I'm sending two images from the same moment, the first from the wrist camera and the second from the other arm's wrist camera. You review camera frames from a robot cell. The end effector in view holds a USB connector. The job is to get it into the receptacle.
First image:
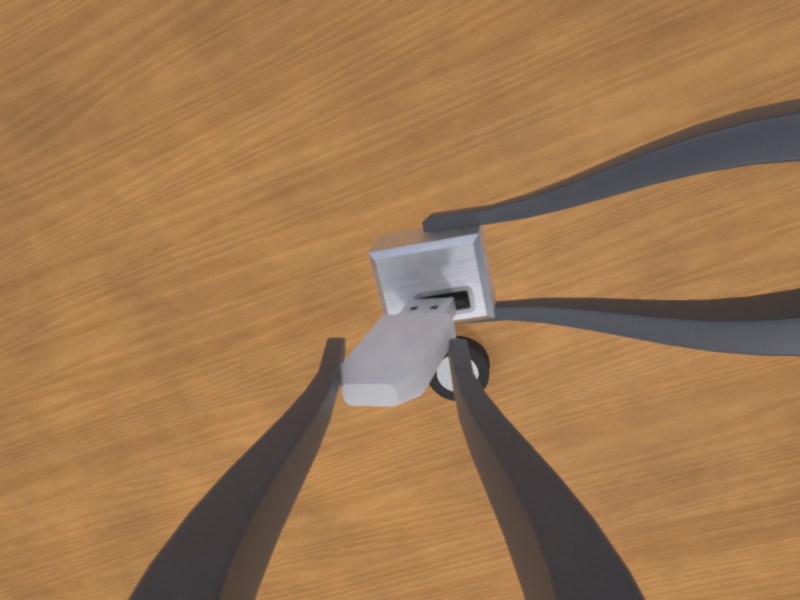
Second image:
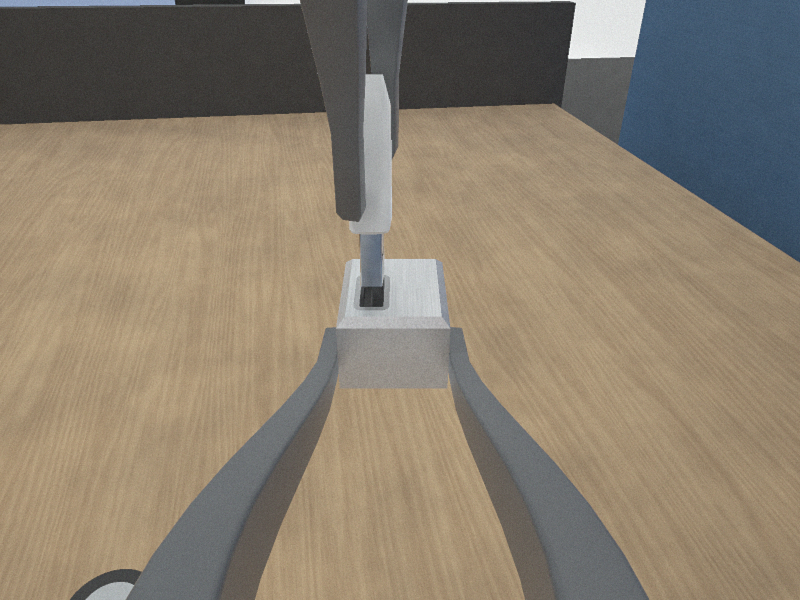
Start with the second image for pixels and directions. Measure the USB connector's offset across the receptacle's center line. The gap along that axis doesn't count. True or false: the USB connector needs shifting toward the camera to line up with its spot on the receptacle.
True
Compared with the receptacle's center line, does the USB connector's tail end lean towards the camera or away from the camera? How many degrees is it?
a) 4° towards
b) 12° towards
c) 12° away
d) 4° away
c
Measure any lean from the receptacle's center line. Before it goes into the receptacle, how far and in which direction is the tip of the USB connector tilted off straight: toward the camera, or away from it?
12° toward the camera
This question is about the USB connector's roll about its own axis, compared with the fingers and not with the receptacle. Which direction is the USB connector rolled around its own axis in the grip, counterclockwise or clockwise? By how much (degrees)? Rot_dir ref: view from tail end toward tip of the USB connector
counterclockwise, 13°
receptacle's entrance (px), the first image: [444, 302]
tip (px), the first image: [432, 306]
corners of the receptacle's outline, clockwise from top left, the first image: [418, 297], [467, 289], [471, 308], [422, 315]
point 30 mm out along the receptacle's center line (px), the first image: [433, 357]
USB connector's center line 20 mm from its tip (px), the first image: [406, 343]
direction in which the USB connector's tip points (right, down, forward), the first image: [0.34, -0.42, 0.84]
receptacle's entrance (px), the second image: [372, 291]
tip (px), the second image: [373, 279]
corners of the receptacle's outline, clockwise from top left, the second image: [361, 277], [384, 277], [383, 307], [358, 307]
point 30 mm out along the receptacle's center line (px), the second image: [368, 155]
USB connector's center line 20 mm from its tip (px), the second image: [371, 186]
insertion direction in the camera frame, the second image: [0.00, 0.85, 0.52]
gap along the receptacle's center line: 1.4 mm
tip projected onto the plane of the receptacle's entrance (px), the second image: [373, 284]
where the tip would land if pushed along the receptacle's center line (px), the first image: [433, 304]
